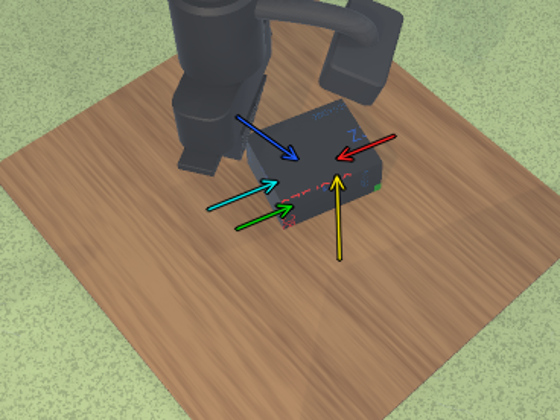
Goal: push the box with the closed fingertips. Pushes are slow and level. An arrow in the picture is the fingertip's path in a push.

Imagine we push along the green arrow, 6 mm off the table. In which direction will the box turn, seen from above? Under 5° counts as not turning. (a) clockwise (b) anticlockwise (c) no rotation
b
